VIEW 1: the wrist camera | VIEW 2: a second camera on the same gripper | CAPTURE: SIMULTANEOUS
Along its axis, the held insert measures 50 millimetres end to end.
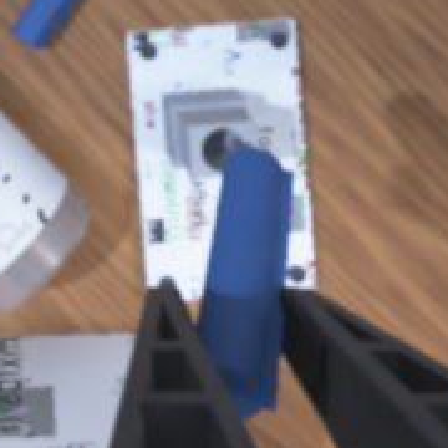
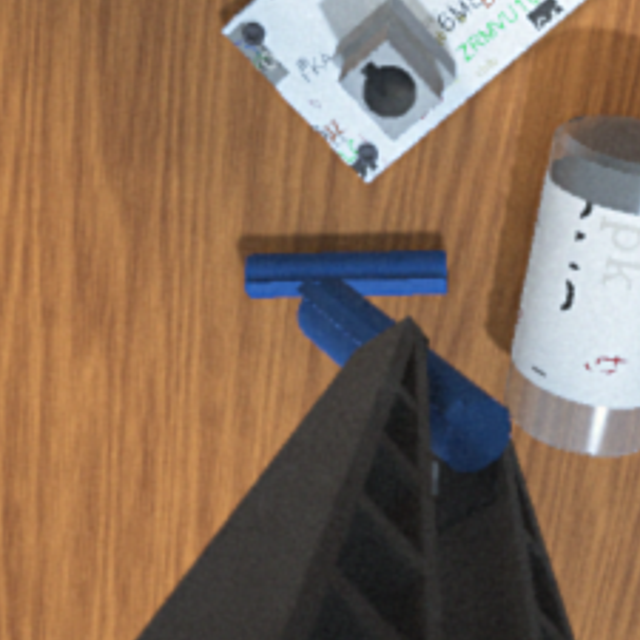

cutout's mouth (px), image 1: [223, 150]
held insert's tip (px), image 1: [254, 168]
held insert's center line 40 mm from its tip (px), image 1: [231, 341]
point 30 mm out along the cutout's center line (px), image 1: [250, 185]
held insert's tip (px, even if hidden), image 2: [326, 309]
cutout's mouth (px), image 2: [389, 92]
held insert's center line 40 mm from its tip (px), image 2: [444, 408]
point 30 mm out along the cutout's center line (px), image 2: [381, 135]
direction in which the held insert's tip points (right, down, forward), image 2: [-0.51, -0.35, 0.79]
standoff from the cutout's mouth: 72 mm
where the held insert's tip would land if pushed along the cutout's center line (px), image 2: [358, 168]
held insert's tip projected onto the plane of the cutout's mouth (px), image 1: [187, 90]

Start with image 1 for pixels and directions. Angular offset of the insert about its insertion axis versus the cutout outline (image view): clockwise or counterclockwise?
clockwise

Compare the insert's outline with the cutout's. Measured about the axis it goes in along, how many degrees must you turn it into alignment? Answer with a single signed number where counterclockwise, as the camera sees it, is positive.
+5 degrees

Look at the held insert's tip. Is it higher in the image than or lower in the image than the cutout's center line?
higher

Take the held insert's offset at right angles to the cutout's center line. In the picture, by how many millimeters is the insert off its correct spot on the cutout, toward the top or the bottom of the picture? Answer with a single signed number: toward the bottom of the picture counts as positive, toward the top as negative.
-16 mm

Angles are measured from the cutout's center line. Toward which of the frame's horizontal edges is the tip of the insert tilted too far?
Toward the top edge

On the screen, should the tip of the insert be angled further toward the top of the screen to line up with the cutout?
No

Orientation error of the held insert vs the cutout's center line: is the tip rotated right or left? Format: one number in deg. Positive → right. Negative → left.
17

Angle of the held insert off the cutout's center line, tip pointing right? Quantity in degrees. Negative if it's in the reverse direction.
17

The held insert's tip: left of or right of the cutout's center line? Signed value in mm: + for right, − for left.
-9

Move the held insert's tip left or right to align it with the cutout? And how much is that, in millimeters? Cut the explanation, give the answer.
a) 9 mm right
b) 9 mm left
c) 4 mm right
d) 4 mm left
a
